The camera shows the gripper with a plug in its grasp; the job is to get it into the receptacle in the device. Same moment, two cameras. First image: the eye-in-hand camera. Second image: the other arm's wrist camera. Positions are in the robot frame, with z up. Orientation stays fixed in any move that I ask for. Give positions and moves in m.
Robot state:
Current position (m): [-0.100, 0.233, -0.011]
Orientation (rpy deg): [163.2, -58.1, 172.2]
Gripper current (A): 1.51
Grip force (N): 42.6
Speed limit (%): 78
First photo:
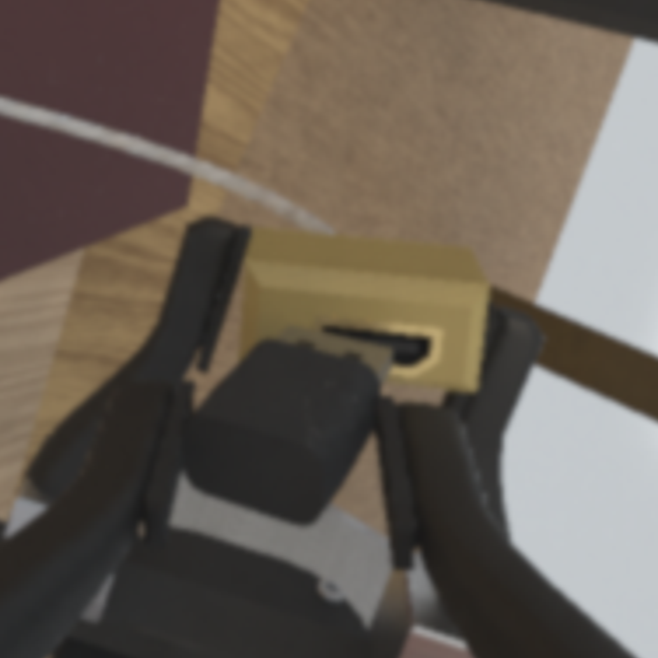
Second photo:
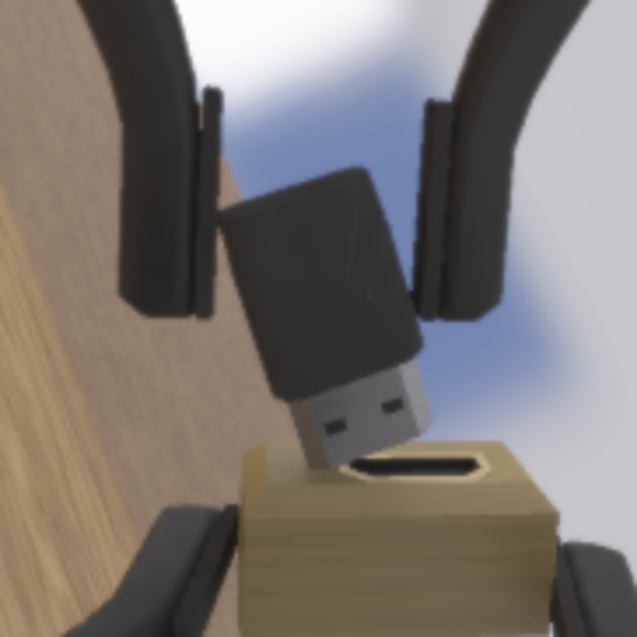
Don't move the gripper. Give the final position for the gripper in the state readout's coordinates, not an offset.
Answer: [-0.100, 0.233, -0.011]
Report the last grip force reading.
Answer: 42.6 N
